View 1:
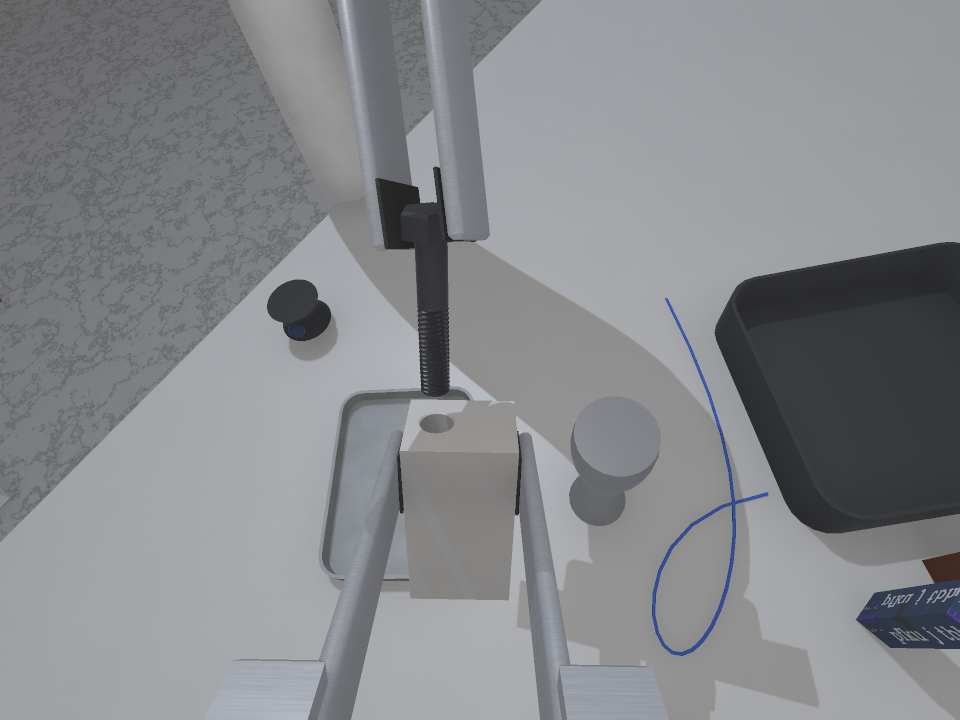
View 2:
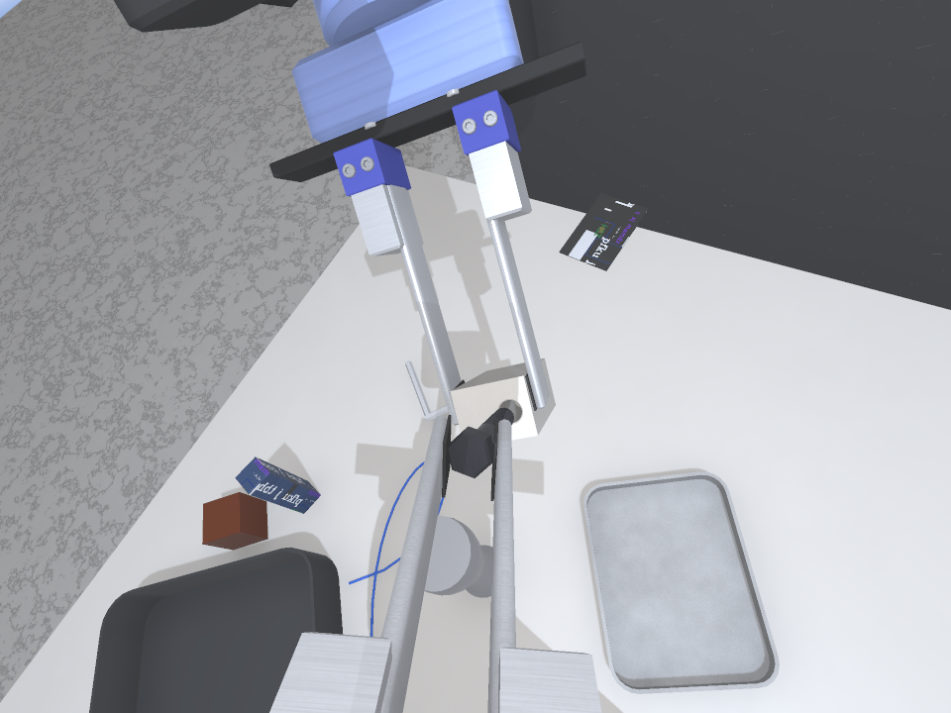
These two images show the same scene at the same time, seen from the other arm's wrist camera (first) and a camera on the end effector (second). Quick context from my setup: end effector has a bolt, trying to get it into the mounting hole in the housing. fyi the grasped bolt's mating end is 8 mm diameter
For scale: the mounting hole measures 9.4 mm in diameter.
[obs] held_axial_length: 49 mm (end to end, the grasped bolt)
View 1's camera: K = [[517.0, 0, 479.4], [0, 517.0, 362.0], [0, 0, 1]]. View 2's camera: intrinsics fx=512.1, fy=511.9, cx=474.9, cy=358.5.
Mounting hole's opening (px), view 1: (436, 422)
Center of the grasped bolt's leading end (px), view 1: (435, 389)
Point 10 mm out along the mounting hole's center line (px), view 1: (435, 392)
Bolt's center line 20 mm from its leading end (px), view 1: (433, 322)
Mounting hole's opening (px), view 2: (510, 411)
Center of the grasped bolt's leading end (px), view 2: (504, 417)
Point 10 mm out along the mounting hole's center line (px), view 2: (504, 417)
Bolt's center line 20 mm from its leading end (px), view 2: (491, 430)
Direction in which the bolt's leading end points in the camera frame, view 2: [0.27, -0.12, 0.96]
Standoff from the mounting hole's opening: 11.0 mm
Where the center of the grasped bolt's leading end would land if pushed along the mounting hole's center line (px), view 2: (510, 411)
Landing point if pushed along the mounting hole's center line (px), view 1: (436, 422)
